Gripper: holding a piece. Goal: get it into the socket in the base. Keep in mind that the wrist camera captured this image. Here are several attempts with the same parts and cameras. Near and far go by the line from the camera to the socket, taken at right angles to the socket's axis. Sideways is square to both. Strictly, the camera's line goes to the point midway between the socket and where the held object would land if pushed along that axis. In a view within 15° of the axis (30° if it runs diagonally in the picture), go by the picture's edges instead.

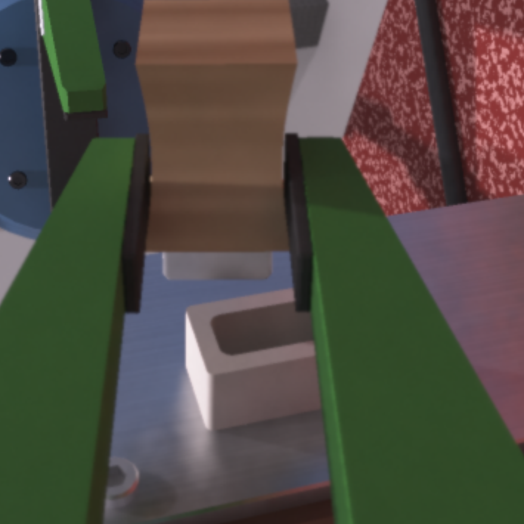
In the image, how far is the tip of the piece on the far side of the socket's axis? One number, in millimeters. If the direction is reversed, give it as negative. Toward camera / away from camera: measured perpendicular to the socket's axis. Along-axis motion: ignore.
+4
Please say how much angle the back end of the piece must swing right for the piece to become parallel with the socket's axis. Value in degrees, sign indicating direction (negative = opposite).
+1.1
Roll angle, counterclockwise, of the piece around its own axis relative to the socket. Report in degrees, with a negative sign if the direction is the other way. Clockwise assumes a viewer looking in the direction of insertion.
-14.7
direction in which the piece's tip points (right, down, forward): [0.00, 0.86, 0.50]
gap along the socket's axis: 6 mm

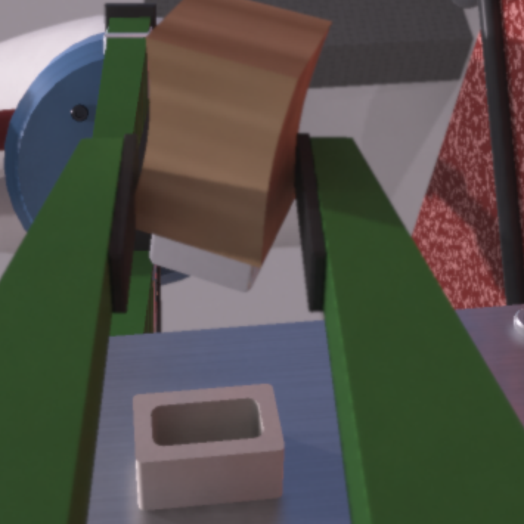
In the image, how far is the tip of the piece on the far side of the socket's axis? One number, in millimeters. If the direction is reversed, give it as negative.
0
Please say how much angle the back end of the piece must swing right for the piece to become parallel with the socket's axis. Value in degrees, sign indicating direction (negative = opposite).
-7.8
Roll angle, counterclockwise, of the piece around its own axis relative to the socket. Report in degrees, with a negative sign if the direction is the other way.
-24.6
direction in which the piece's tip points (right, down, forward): [-0.13, 0.86, 0.48]
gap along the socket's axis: 26 mm

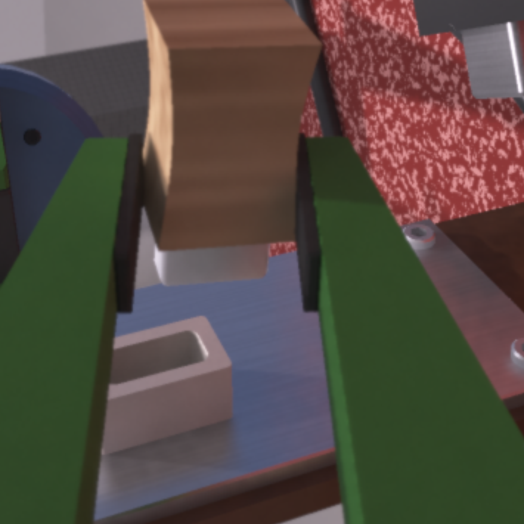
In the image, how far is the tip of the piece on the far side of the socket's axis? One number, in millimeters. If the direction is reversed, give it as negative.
-10
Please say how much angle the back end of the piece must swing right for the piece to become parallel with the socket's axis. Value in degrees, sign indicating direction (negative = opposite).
-5.3
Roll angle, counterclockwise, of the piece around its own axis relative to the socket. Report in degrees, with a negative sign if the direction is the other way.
-7.0
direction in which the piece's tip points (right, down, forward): [-0.07, 0.91, 0.41]
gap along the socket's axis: 21 mm

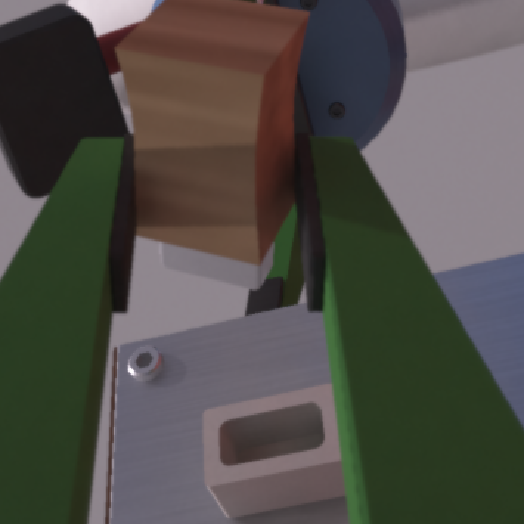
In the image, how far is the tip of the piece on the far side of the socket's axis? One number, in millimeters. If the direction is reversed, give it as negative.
+4
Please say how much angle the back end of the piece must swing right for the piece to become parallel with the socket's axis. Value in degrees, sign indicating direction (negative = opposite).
-20.6
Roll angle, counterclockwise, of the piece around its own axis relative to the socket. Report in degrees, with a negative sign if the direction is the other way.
-21.5
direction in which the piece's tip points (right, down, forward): [0.00, 0.86, 0.50]
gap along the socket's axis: 30 mm

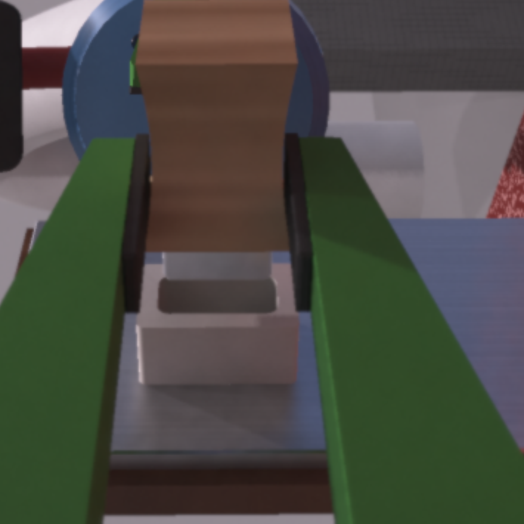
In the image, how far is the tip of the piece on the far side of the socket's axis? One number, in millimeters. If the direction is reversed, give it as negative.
0
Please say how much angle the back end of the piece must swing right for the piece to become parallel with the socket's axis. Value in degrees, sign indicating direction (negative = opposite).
0.0
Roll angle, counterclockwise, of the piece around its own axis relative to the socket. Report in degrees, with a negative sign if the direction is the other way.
0.0
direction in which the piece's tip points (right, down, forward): [0.00, 0.86, 0.50]
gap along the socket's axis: 4 mm

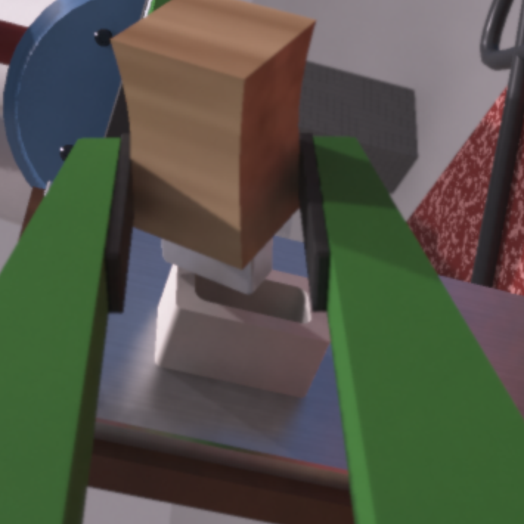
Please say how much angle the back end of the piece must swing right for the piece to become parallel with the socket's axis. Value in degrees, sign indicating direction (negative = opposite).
+15.9
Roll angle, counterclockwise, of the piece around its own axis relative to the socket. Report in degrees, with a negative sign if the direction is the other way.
-32.0
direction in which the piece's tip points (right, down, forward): [0.00, 0.86, 0.50]
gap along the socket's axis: 3 mm

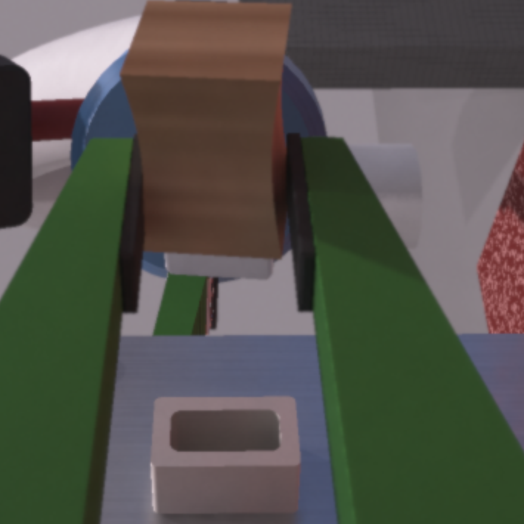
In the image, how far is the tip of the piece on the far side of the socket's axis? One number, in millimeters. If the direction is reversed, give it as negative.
+2
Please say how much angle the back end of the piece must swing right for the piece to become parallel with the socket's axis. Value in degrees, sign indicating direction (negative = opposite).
+2.0
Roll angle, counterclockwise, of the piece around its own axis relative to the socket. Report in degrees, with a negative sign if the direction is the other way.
-7.7
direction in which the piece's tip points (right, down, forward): [0.04, 0.83, 0.56]
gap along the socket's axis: 27 mm

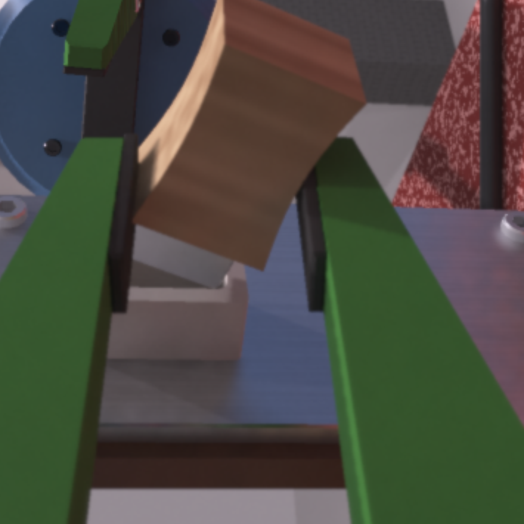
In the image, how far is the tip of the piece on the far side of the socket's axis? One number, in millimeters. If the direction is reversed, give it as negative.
-2
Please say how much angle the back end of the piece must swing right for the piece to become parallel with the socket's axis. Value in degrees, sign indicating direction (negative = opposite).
-20.0
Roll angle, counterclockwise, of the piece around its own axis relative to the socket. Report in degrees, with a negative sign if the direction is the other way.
-3.9
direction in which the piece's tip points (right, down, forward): [-0.43, 0.80, 0.43]
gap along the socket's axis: 3 mm
